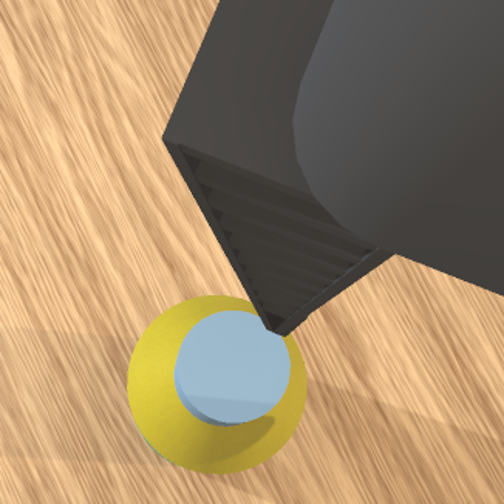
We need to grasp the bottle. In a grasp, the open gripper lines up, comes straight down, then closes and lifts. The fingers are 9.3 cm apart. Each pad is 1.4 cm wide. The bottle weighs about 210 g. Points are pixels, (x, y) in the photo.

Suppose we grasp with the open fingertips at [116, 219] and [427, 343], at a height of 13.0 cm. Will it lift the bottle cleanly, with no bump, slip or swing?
No
